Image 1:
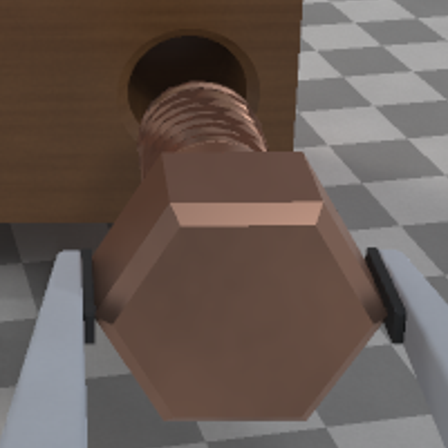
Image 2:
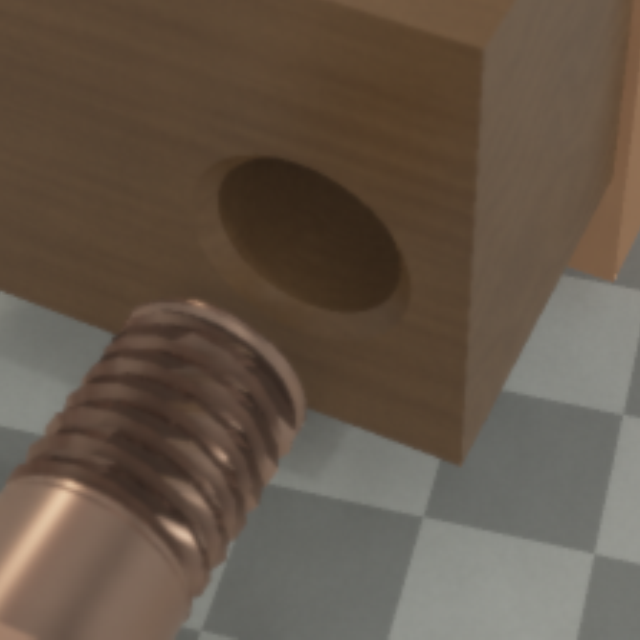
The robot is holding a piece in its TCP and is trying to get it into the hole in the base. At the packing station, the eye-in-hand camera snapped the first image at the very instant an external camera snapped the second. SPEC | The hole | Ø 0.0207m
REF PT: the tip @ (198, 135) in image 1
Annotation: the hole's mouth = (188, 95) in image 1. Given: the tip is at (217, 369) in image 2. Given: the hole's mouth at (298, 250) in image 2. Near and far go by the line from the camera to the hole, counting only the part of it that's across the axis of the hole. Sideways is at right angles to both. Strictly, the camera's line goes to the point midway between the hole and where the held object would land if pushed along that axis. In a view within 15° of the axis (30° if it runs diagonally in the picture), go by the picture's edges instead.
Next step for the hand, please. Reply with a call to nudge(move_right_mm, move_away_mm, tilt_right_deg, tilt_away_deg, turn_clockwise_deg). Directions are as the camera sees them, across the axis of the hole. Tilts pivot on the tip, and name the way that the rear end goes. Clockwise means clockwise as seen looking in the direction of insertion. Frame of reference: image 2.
nudge(0.1, 0.2, 0, 0, 0)
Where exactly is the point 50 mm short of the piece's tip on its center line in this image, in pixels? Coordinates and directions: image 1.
(238, 306)
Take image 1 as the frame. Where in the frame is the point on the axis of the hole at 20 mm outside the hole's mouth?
(200, 145)
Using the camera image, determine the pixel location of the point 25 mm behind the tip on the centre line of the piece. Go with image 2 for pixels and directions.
(74, 581)
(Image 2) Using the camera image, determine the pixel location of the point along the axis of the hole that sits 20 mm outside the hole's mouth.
(200, 396)
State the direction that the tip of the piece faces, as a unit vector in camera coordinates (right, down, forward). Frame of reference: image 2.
[0.39, -0.57, 0.72]
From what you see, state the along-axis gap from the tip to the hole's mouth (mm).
17 mm
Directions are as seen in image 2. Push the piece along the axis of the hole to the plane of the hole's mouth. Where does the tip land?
(298, 248)
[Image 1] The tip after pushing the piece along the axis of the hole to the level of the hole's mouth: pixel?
(188, 94)
